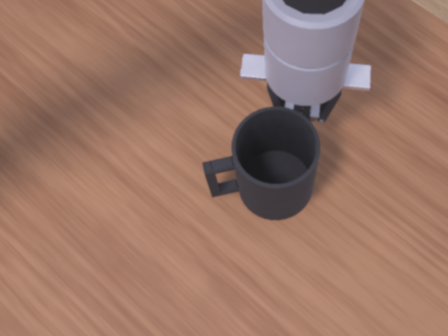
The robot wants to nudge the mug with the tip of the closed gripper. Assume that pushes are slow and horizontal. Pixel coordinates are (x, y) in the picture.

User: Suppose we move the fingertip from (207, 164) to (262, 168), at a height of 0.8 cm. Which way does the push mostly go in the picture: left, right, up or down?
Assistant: right

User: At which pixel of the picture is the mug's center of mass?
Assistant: (269, 170)

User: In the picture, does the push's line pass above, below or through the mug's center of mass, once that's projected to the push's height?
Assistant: Above it

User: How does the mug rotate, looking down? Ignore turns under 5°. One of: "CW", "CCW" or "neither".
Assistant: CW
